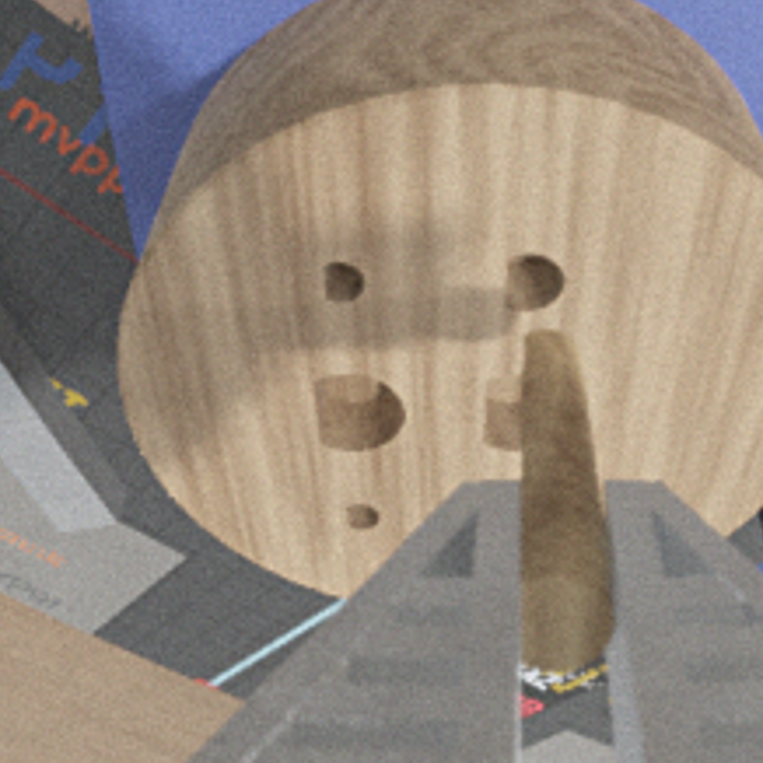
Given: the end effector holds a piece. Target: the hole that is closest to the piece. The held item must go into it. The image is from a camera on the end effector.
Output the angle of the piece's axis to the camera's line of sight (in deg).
22°
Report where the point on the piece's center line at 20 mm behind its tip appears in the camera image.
[548, 449]
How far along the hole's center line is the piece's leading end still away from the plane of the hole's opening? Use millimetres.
12.9 mm
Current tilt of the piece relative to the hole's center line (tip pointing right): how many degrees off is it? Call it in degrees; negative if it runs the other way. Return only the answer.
2
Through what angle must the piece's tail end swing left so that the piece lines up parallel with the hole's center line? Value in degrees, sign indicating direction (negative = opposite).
-2
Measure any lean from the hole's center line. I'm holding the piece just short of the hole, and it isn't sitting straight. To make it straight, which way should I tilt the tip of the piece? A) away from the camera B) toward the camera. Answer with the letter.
B
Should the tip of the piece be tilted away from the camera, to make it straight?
No
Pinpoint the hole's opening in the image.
[527, 283]
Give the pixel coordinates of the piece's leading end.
[544, 364]
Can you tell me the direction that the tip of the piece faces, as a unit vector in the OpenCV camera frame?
[0.00, -0.42, 0.91]
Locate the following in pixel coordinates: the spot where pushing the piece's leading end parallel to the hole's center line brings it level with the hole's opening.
[536, 288]
